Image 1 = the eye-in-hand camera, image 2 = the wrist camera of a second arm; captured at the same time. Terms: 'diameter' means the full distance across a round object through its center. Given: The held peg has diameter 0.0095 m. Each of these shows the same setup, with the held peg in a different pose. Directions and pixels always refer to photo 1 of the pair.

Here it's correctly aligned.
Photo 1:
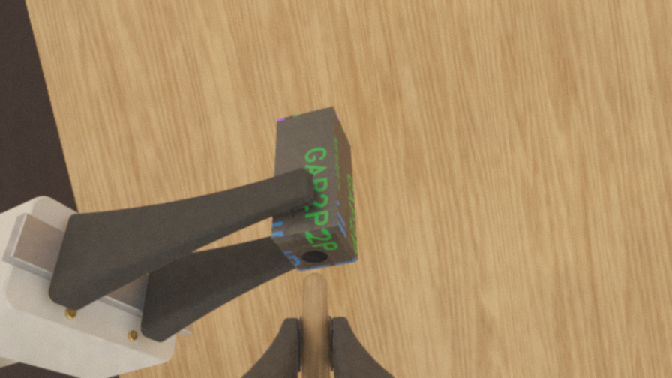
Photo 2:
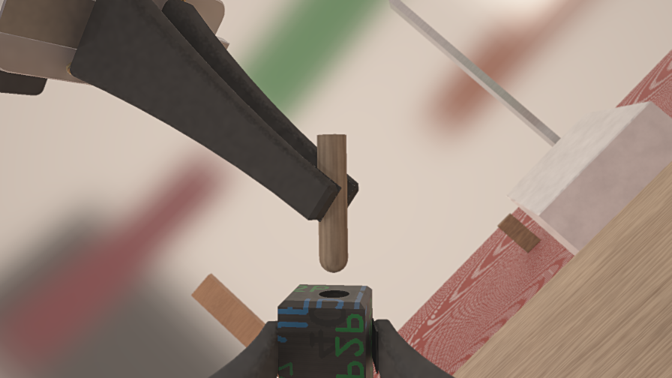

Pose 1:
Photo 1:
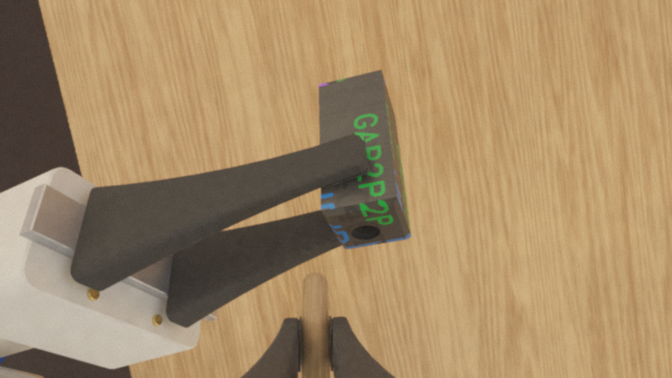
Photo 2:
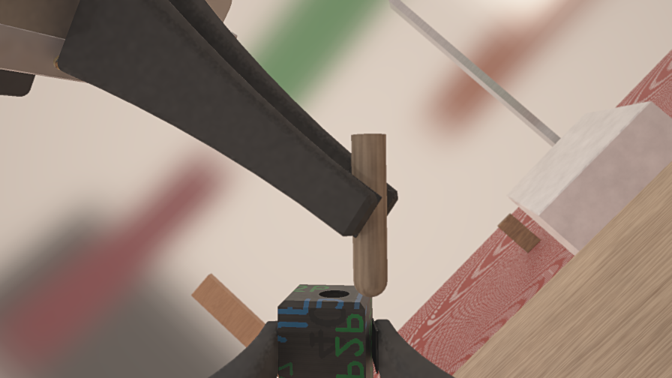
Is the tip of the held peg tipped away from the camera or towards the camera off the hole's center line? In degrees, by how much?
0°
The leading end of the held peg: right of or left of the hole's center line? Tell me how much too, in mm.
Left, 19 mm
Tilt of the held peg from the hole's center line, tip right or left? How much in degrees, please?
0°
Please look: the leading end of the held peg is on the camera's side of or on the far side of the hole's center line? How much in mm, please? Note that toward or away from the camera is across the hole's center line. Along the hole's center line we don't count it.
Far side, 20 mm
